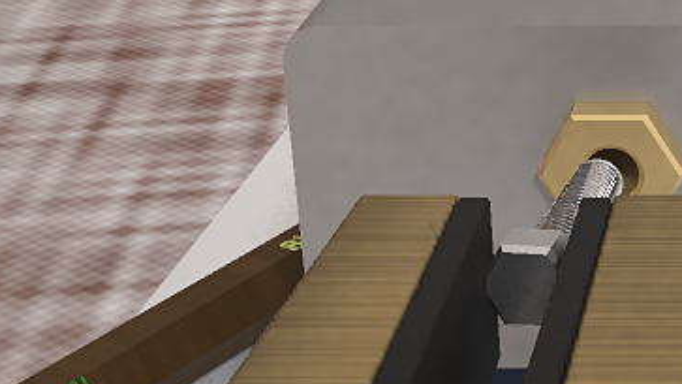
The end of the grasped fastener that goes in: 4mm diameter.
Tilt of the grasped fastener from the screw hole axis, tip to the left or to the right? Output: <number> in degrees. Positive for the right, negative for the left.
8
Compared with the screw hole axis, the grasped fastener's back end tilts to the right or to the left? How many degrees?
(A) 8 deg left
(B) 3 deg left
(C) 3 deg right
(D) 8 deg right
A
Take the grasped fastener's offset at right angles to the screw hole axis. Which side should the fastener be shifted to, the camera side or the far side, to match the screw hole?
The far side, 2.4 mm.
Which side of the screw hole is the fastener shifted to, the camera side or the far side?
The camera side, 2.4 mm.
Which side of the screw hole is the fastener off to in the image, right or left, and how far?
Left, 0.7 mm
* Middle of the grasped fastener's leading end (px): (599, 181)
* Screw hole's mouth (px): (610, 176)
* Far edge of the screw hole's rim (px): (603, 200)
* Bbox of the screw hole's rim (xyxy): [582, 150, 638, 201]
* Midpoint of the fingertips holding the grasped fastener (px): (540, 276)
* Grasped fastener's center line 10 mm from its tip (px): (564, 233)
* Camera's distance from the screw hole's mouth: 16.1 cm
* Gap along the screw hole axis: 6.7 mm
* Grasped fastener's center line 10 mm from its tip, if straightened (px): (582, 236)
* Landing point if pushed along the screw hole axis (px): (609, 147)
